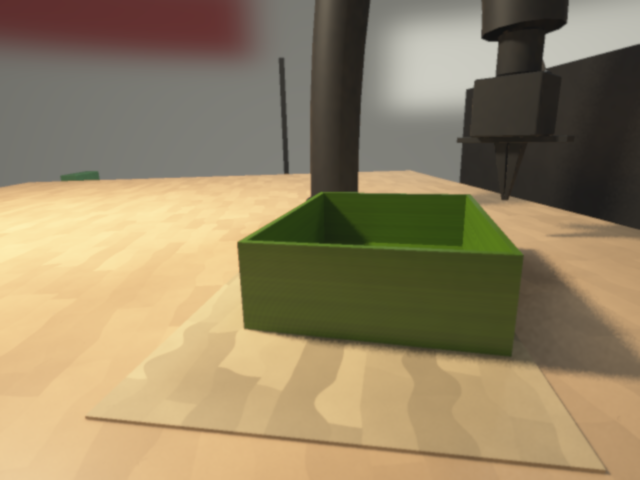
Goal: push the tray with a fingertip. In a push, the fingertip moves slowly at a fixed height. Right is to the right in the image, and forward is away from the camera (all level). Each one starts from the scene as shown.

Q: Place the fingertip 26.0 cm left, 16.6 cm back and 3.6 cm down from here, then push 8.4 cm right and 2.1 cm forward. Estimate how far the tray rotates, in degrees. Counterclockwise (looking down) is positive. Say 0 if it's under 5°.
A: 15

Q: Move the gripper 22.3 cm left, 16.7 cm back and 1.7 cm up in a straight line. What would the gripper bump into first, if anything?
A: The tray

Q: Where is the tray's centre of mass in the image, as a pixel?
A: [382, 257]
